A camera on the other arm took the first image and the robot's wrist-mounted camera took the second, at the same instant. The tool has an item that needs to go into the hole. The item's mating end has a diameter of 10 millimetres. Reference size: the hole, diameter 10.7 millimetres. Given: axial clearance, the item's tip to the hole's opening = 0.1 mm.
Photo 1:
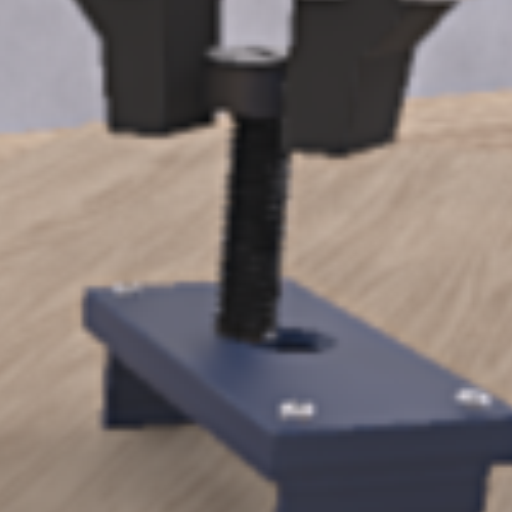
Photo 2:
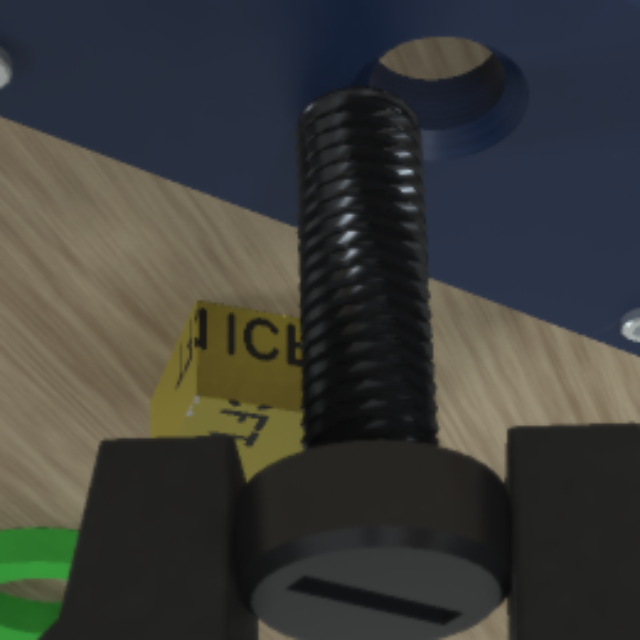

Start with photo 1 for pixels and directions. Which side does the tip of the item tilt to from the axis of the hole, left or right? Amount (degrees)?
0.0°

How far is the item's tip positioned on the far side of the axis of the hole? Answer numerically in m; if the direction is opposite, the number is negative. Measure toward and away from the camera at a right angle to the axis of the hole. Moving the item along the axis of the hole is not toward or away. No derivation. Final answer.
0.0011

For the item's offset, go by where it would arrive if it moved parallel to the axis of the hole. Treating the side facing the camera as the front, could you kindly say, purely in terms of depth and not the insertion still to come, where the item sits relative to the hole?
Behind it

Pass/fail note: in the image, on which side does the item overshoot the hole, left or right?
Left

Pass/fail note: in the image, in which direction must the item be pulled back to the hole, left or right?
Right

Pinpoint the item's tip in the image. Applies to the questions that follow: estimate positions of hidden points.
[244, 334]

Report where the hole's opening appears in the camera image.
[289, 340]

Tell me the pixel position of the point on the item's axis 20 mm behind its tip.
[256, 200]

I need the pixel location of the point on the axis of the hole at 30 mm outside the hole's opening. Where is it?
[309, 135]

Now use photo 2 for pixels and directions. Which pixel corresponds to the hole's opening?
[438, 101]

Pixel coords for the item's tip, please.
[358, 126]

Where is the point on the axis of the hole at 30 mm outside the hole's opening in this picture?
[460, 441]

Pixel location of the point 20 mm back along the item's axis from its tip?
[366, 342]

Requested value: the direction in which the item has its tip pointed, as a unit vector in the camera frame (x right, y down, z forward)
[-0.05, -0.91, 0.41]

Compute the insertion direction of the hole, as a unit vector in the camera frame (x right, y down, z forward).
[-0.05, -0.91, 0.41]

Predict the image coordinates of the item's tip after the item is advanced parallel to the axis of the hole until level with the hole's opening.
[358, 124]

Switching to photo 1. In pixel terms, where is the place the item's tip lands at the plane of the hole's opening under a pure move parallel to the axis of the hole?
[244, 335]
